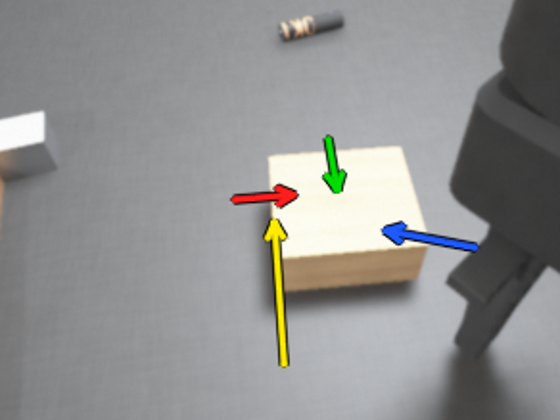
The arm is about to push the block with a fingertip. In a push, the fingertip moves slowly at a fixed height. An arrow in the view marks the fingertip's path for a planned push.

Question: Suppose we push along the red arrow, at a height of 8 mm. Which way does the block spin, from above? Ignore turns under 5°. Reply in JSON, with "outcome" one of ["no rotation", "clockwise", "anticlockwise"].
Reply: {"outcome": "clockwise"}

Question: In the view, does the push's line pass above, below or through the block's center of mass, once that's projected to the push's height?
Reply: Above it

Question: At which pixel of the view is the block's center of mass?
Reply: (342, 216)

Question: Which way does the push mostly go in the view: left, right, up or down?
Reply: right
